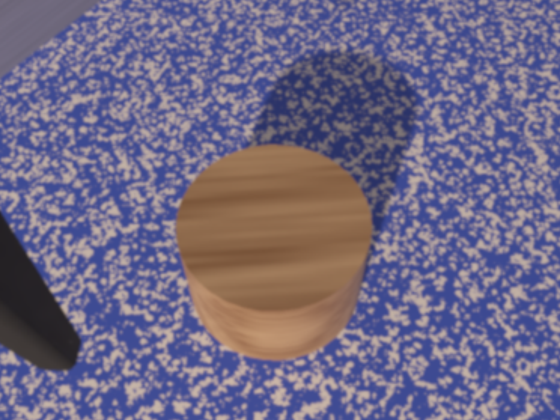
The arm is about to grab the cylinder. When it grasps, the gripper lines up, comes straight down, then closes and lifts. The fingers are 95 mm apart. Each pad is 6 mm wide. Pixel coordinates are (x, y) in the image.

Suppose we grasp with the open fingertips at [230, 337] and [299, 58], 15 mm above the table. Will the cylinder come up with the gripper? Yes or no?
Yes
